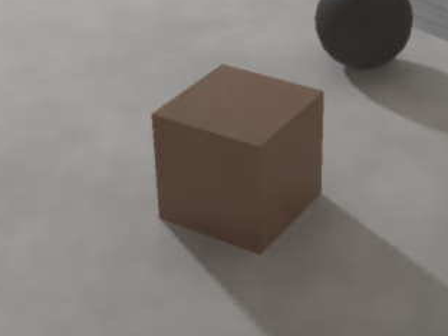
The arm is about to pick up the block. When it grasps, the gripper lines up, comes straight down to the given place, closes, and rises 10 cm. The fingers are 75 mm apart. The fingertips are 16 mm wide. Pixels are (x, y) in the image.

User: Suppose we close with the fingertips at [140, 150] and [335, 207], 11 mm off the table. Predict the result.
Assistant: It's held firmly, and lifts cleanly.
